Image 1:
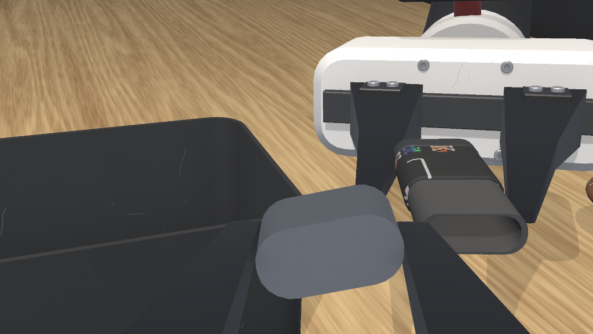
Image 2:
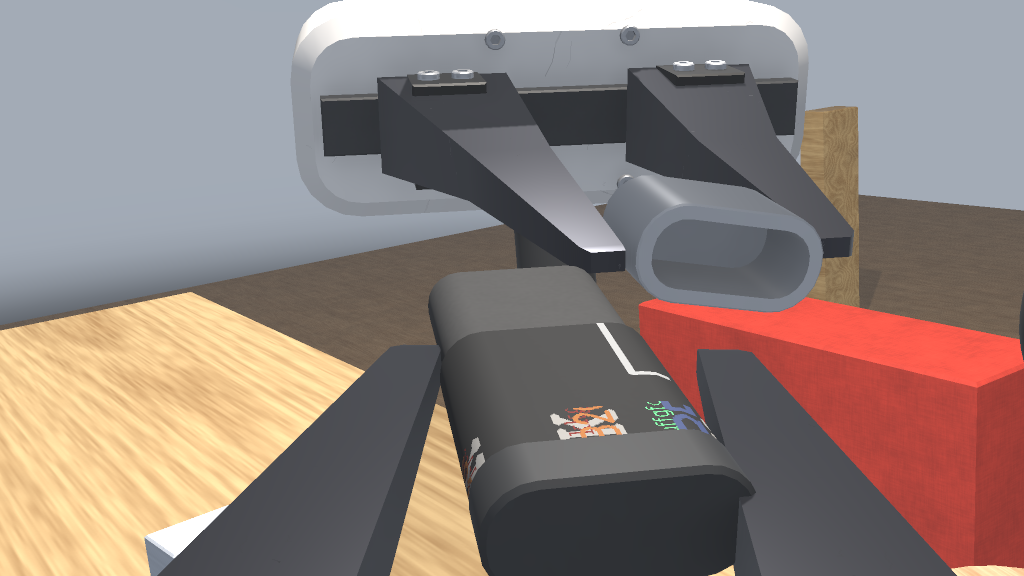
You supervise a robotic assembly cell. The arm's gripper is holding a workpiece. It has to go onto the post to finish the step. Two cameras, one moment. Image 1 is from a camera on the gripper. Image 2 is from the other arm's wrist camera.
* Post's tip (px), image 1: (473, 234)
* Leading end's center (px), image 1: (326, 222)
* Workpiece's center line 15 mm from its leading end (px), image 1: (329, 251)
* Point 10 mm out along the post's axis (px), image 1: (483, 253)
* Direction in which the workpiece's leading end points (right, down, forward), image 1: [0.01, -0.30, 0.95]
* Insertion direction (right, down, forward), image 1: [0.06, -0.30, 0.95]
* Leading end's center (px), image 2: (731, 259)
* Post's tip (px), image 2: (513, 302)
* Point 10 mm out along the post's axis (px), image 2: (502, 279)
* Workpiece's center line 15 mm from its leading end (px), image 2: (695, 231)
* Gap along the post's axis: 2.1 mm
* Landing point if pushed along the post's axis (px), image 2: (736, 264)
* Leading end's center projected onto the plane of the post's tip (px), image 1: (326, 219)

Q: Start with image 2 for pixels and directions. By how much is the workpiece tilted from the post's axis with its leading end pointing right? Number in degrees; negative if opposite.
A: +3

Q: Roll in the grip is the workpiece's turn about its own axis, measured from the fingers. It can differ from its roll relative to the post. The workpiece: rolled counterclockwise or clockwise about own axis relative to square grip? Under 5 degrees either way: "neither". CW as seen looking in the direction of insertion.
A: Counterclockwise

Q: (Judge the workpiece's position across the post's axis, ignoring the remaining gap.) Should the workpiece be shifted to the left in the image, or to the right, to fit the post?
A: It should be shifted to the left.

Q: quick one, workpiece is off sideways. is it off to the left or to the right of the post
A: to the right

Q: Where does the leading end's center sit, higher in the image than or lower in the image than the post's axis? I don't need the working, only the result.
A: Higher

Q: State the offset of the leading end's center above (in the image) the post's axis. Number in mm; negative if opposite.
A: +3.9

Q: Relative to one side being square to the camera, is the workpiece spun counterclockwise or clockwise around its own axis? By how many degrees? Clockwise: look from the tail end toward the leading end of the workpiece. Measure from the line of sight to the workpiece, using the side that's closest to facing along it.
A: Clockwise, 28 degrees

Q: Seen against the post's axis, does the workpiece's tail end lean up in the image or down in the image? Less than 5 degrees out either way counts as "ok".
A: ok

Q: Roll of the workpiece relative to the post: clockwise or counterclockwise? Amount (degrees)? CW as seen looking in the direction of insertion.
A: Counterclockwise, 11 degrees
